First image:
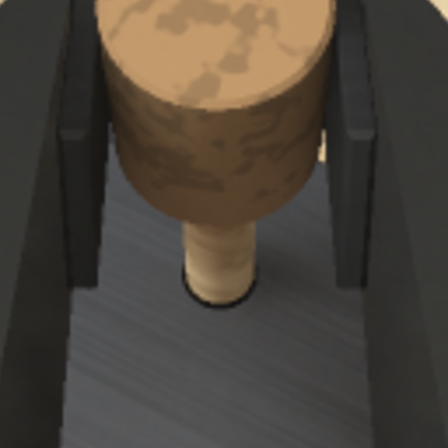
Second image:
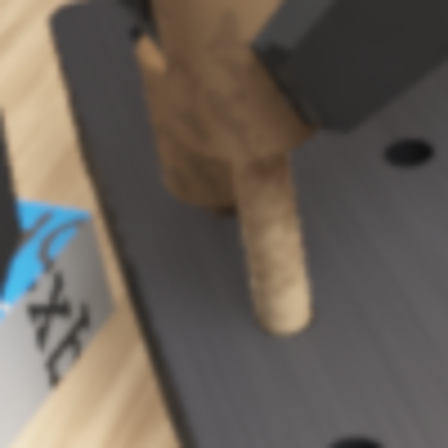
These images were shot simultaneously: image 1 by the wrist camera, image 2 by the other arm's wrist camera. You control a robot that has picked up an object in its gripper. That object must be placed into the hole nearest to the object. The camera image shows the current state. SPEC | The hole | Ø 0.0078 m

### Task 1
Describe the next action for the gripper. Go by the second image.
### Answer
It's lined up and straight, so guide it straight in.
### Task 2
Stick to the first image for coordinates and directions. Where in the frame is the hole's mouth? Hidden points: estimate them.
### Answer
[220, 274]
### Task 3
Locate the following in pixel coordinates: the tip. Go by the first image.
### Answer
[220, 271]
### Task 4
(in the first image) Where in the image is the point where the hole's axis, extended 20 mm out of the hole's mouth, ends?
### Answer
[219, 191]
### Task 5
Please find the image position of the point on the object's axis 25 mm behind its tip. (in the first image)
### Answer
[218, 164]
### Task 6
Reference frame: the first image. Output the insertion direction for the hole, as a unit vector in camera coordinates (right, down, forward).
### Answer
[0.00, 0.47, 0.88]
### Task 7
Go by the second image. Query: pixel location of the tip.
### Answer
[284, 316]
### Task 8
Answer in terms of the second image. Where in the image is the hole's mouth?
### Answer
[285, 316]
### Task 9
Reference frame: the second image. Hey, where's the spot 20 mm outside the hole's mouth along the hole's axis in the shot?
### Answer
[265, 192]
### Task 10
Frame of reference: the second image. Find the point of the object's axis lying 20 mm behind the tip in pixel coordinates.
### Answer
[264, 193]
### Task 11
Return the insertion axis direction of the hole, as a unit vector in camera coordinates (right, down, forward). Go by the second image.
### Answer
[0.09, 0.79, 0.61]
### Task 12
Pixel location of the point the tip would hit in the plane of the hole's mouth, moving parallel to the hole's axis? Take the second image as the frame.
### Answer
[284, 317]
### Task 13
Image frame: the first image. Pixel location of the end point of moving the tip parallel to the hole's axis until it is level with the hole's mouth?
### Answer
[220, 272]
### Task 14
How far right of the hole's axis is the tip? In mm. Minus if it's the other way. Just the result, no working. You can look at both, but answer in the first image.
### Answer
0.0
